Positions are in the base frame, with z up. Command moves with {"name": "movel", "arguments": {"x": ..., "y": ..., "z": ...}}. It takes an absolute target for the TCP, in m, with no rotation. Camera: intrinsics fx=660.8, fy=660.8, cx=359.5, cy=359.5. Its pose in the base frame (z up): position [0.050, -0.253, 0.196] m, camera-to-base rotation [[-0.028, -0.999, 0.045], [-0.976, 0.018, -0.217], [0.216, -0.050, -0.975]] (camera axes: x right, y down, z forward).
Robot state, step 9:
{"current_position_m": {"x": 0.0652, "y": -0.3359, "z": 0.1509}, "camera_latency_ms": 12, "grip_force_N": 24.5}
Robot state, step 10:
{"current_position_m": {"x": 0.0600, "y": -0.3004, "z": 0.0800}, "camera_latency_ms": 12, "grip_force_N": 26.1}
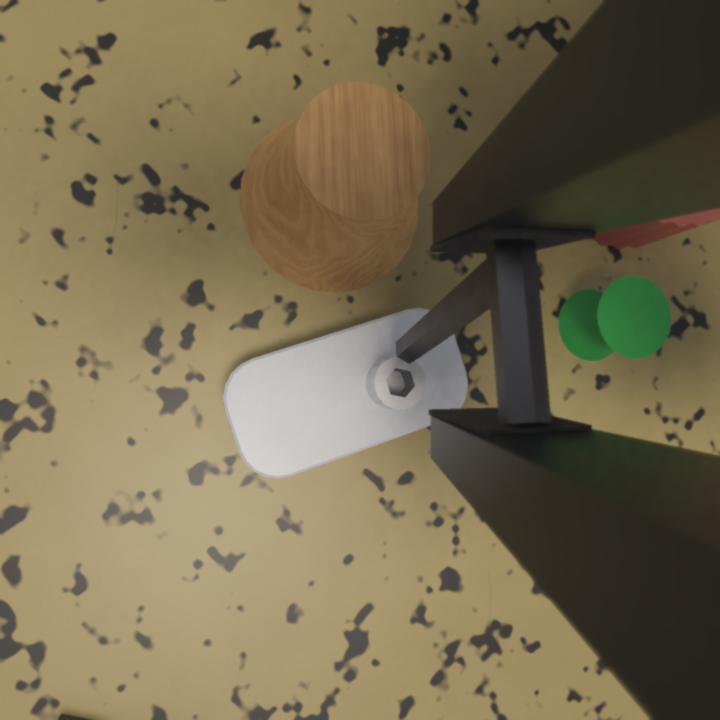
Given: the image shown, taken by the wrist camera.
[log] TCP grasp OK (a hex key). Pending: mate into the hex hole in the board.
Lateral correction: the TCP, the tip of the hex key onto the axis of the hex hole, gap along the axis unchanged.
{"name": "movel", "arguments": {"x": 0.0513, "y": -0.2986, "z": 0.0800}}

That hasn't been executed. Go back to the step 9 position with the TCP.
{"name": "movel", "arguments": {"x": 0.0652, "y": -0.3359, "z": 0.1509}}

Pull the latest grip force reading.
26.1 N
